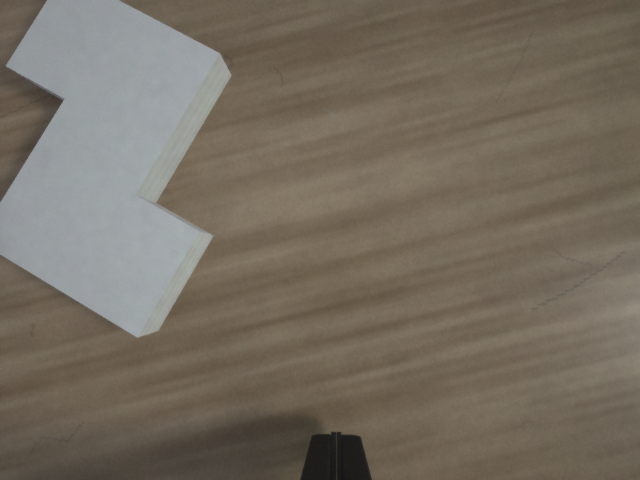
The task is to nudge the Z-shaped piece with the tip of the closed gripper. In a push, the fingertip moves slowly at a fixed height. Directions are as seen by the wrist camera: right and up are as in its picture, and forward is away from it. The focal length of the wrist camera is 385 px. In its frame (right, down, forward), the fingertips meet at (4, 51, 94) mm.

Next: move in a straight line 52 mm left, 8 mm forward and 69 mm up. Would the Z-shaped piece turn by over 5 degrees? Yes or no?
No

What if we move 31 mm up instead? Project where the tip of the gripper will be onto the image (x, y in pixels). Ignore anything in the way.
(336, 319)
